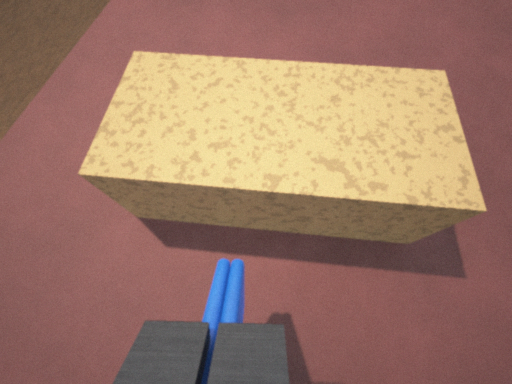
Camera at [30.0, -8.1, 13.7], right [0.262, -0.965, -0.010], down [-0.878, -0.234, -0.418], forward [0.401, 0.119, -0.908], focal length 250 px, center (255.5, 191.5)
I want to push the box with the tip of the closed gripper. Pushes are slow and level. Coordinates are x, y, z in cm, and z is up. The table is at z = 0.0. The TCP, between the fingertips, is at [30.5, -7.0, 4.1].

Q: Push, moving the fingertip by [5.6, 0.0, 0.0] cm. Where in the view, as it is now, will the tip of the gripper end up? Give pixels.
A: [269, 157]

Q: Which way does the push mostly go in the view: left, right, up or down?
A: up

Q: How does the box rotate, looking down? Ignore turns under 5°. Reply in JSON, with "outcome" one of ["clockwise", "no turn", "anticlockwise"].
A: {"outcome": "no turn"}
